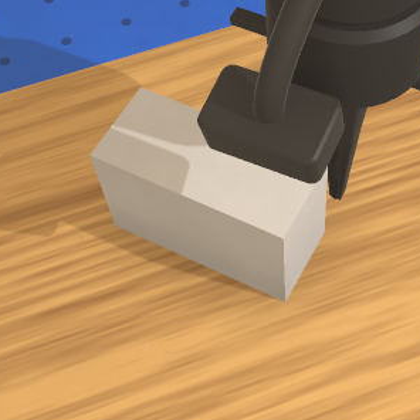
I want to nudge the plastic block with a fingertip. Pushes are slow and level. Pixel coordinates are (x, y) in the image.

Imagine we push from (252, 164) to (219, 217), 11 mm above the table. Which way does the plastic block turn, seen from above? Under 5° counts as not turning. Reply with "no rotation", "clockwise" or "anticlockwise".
no rotation

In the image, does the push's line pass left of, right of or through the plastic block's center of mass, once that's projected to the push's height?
Through it
